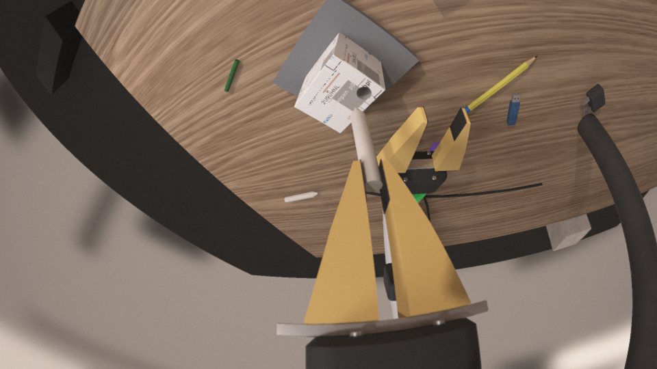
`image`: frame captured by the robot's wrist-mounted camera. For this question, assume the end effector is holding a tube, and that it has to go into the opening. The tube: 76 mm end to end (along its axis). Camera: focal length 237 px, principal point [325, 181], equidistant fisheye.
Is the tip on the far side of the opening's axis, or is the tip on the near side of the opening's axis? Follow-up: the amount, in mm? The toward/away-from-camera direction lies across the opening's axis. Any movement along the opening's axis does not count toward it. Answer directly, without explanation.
3.3 mm to the far side

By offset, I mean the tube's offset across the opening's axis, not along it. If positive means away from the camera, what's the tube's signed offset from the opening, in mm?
+3.3 mm

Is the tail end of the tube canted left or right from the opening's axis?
right

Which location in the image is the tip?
[356, 108]

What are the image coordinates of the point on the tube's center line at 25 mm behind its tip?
[360, 128]

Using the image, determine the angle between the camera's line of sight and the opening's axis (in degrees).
32

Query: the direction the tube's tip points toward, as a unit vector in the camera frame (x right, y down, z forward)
[-0.04, -0.80, 0.59]

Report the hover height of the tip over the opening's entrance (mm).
19.4

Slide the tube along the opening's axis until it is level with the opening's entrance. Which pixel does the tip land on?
[356, 96]
